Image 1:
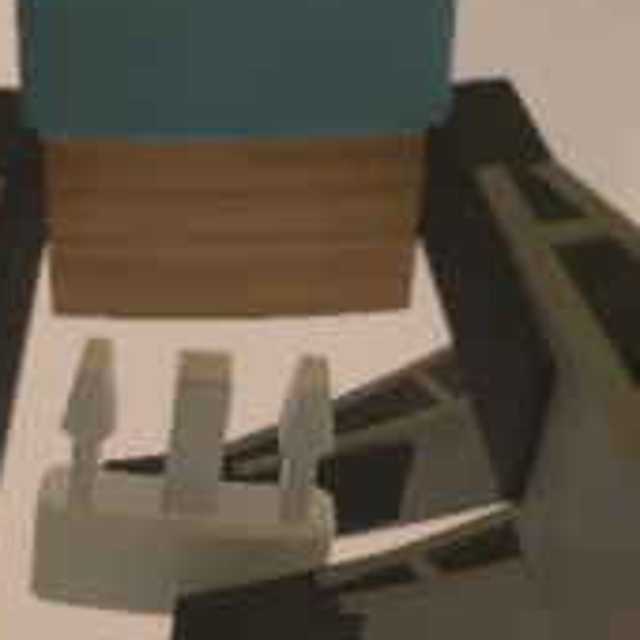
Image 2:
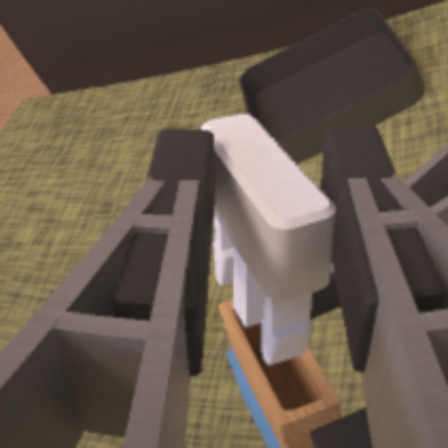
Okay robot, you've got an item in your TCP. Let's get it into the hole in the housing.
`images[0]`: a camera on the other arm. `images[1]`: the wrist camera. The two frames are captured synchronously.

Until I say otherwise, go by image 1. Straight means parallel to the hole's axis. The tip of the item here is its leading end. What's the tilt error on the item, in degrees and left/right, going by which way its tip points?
5.0° right

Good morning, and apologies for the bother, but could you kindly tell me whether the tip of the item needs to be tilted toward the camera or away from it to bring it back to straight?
Toward

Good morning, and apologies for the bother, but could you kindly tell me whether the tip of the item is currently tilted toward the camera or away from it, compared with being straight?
Away

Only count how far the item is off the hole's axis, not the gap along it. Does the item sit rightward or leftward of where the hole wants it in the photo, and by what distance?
Leftward, 2.2 mm

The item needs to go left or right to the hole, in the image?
Right

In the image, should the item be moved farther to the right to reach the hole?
Yes

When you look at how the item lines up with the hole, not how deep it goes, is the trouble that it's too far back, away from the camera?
Yes

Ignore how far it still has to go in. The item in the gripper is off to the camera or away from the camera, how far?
Away from the camera, 0.9 mm.

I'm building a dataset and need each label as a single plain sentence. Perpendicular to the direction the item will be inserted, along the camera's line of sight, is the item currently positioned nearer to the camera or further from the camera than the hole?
It is positioned further from the camera.
